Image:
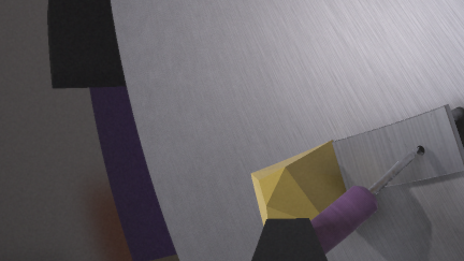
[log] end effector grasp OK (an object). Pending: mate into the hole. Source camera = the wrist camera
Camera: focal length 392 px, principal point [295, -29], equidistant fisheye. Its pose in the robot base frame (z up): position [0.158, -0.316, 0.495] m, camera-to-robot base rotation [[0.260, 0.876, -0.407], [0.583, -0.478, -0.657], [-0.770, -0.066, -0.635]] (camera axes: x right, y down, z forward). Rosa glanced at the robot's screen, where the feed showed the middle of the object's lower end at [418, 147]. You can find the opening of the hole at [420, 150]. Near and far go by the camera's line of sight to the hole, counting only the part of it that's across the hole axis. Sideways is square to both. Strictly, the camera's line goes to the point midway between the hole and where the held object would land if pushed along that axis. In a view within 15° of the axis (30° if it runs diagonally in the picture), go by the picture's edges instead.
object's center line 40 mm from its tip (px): [338, 221]
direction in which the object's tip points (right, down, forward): [0.77, -0.46, 0.44]
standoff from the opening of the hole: 0.0021 m
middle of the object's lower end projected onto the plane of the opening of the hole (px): [421, 145]
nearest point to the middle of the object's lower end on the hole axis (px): [417, 152]
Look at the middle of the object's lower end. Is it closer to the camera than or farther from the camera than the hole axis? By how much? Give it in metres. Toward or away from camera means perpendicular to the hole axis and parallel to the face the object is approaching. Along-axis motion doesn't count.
closer, 0.0015 m
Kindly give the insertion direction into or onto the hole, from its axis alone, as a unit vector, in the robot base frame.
[0.00, 0.00, -1.00]
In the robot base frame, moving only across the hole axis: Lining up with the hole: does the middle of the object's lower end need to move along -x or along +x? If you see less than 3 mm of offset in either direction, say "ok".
ok
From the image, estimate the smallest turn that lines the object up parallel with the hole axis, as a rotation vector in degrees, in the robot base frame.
[-23, -23, 0]
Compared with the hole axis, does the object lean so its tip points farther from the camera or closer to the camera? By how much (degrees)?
closer, 28°
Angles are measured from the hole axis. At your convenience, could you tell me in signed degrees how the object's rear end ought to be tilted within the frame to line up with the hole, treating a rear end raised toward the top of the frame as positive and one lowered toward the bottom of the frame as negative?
+18°
